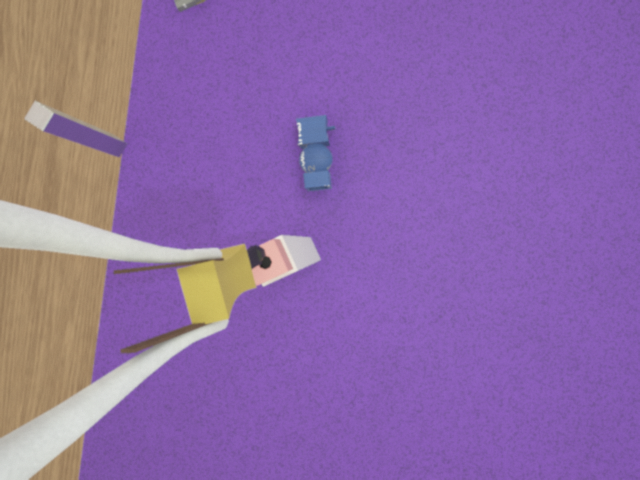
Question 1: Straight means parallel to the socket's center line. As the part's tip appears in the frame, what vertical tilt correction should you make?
Tip tilted down
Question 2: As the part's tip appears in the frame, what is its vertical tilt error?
Tip tilted up
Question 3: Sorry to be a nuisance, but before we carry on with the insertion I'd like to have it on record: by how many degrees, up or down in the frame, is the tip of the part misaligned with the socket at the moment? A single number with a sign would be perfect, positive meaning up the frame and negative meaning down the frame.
+8.0°
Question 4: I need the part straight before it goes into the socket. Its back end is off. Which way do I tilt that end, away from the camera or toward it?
Away from the camera.
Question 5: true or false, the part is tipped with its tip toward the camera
false
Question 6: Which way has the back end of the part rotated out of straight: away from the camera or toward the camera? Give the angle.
Toward the camera, 2.3°
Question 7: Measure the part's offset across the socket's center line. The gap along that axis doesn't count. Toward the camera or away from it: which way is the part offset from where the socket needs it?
Toward
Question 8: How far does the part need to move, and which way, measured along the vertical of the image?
5.6 mm toward the bottom
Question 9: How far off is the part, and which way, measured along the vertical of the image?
5.6 mm toward the top
